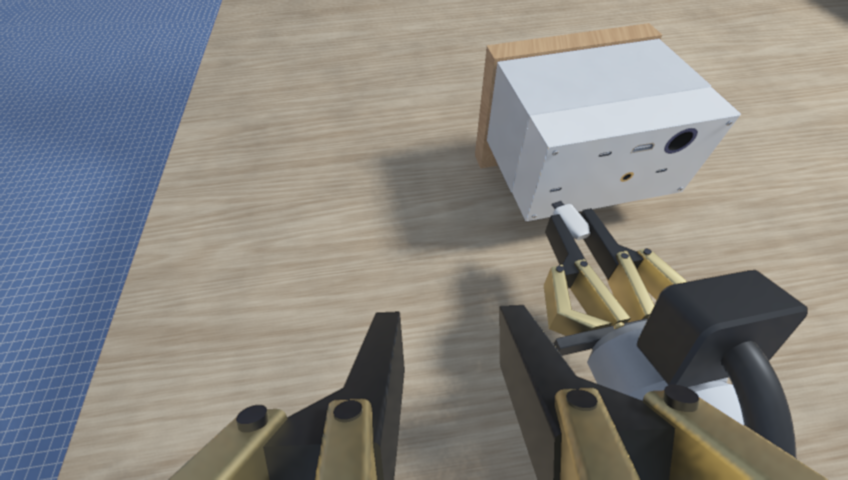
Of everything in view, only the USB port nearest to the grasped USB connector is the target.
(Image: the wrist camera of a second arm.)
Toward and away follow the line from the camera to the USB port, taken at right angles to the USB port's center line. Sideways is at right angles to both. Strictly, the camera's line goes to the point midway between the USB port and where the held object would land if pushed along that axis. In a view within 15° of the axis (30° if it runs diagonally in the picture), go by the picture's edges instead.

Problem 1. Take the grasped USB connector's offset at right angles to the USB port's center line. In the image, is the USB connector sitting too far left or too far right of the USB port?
Left

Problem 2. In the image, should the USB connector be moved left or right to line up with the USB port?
Right

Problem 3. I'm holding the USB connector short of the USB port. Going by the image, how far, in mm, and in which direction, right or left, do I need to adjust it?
3.9 mm, right

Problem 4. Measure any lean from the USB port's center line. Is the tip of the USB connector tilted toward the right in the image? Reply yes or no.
no

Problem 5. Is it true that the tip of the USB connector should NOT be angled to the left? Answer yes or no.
yes

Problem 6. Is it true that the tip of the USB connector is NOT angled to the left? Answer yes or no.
no
